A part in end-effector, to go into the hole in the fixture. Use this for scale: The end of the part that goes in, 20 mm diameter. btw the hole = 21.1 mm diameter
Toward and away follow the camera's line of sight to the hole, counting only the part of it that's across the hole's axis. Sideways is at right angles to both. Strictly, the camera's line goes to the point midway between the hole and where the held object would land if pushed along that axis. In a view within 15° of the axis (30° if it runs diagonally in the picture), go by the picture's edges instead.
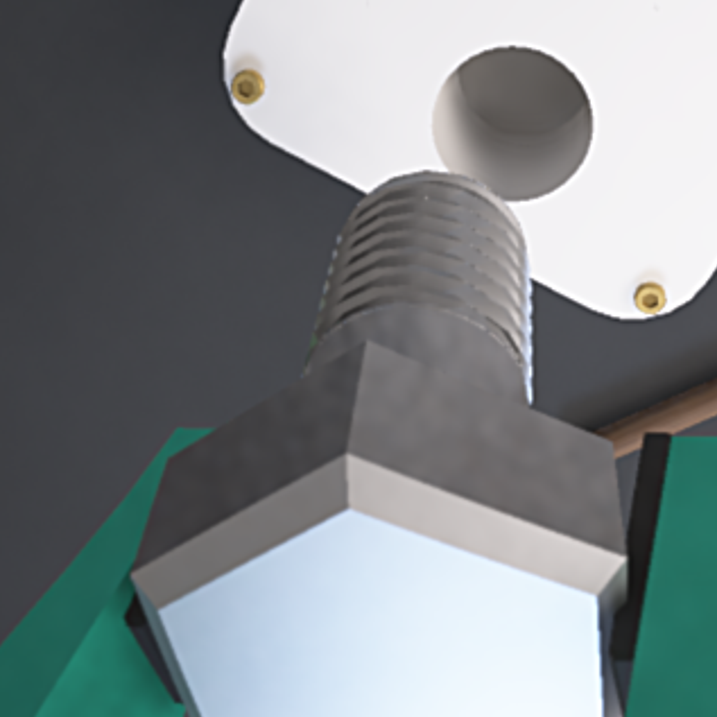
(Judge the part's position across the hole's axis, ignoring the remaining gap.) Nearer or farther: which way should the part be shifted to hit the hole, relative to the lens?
Nearer
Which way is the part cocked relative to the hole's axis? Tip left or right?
Left
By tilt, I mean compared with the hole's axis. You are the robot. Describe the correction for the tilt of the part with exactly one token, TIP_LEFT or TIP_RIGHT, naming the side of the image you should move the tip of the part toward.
TIP_RIGHT
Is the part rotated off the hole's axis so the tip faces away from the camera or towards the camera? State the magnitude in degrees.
Towards, 6°
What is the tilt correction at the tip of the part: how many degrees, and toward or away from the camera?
6° away from the camera
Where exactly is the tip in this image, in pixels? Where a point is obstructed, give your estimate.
(433, 254)
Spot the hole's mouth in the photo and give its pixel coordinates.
(512, 125)
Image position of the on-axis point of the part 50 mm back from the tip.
(394, 630)
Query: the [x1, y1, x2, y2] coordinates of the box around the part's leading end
[346, 173, 521, 328]
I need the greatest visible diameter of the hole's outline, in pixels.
162 px
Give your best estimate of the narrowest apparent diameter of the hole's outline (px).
155 px
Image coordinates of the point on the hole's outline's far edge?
(490, 199)
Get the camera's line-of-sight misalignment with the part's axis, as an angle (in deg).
30°
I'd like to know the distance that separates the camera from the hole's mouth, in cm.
15.1 cm
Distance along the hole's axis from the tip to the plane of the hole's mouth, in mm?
35 mm
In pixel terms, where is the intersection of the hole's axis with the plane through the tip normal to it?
(487, 228)
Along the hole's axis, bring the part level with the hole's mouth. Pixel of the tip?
(469, 146)
